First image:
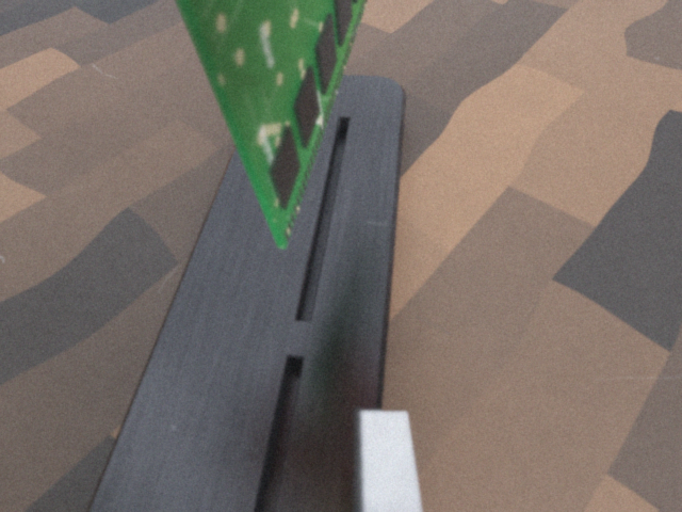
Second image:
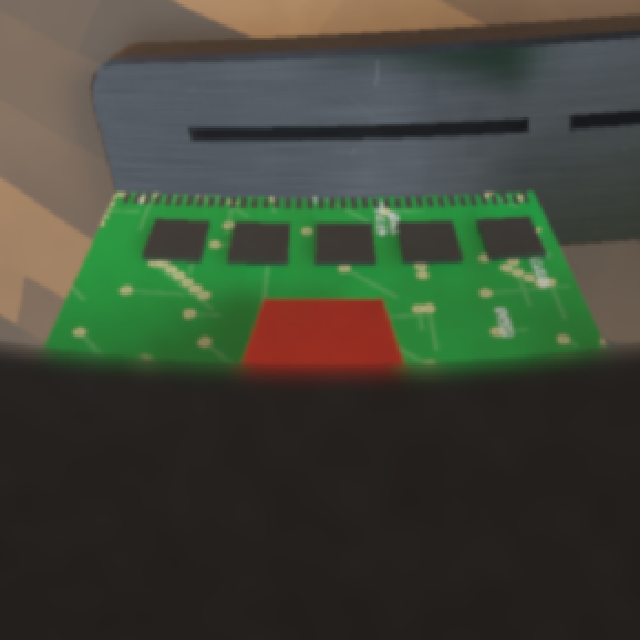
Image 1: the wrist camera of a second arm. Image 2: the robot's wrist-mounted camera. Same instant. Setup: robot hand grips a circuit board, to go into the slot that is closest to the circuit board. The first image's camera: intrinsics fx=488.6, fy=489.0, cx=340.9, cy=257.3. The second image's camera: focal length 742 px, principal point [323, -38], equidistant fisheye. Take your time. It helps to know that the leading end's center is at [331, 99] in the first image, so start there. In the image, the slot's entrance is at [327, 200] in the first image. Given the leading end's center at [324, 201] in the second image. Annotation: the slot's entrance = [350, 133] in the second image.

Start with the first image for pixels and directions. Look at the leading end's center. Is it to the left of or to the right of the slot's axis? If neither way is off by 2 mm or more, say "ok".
Right

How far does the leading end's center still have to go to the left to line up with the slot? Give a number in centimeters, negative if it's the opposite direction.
0.32

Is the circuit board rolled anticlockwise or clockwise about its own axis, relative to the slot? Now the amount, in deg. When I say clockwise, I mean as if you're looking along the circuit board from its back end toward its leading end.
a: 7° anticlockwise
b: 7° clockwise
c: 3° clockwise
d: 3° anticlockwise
b

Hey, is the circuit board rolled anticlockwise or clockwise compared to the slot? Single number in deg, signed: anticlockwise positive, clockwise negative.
-7

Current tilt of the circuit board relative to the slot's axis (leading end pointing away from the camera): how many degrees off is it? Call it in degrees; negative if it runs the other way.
12

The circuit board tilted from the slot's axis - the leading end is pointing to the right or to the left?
Right

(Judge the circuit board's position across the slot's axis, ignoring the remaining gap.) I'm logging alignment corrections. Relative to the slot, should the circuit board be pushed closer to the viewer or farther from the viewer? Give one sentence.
It should be pushed farther from the viewer.

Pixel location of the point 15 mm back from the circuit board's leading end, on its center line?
[324, 45]

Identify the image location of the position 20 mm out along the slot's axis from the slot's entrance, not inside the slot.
[322, 144]

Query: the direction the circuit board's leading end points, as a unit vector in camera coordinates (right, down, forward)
[0.08, 0.44, 0.89]

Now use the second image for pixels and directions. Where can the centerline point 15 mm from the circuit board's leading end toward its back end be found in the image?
[324, 247]

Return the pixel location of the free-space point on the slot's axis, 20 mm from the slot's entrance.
[332, 177]

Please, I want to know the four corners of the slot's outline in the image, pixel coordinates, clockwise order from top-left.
[187, 128], [527, 119], [527, 132], [190, 140]

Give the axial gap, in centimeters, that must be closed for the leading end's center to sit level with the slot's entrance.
3.46 cm

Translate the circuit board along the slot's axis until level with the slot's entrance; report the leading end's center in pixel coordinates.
[356, 119]

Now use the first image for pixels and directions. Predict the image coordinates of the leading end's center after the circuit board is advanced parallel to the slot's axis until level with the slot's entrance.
[339, 205]
